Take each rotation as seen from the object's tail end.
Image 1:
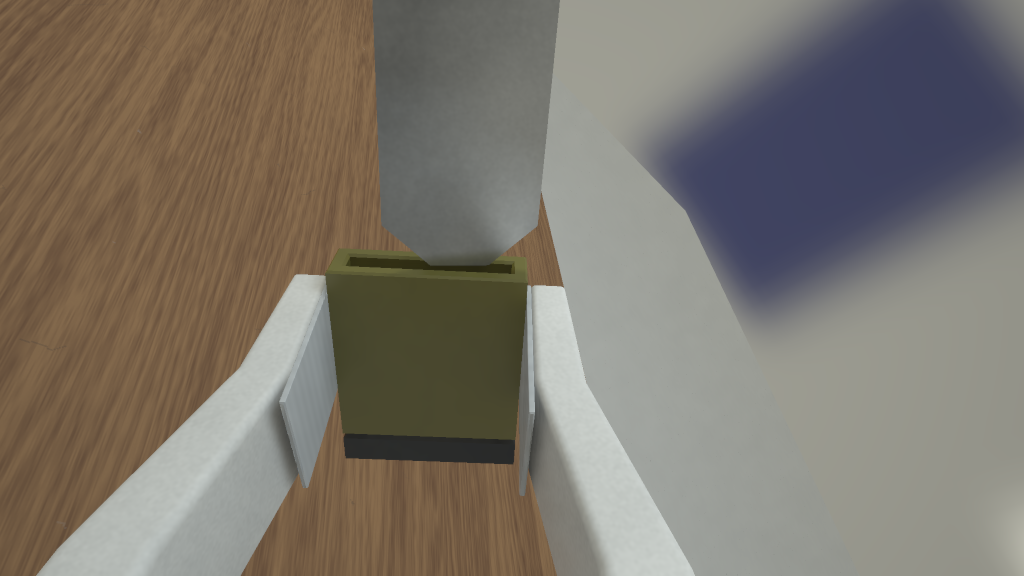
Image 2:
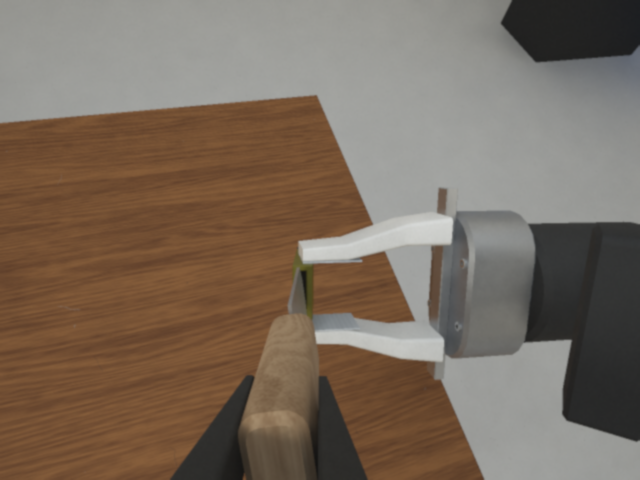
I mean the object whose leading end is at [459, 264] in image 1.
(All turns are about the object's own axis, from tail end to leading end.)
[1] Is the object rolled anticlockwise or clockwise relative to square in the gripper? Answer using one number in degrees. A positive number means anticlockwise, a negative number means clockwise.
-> 8.2
